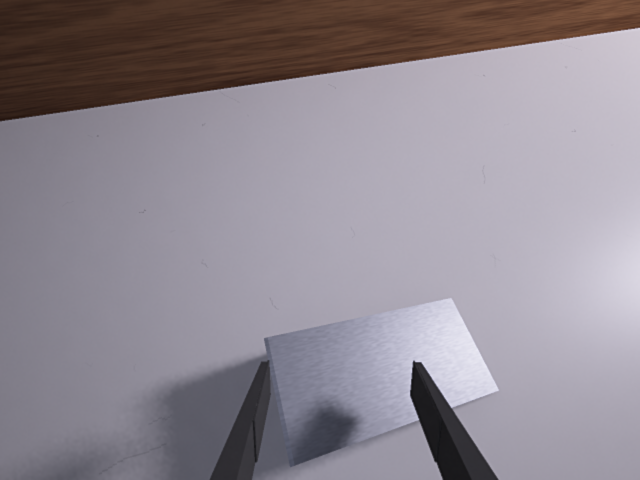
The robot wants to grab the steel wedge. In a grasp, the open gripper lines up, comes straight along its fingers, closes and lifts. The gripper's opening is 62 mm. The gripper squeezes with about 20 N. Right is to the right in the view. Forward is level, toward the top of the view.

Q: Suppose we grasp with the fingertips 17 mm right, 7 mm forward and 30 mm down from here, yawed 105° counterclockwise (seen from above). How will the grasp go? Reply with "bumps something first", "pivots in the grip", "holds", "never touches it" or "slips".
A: holds
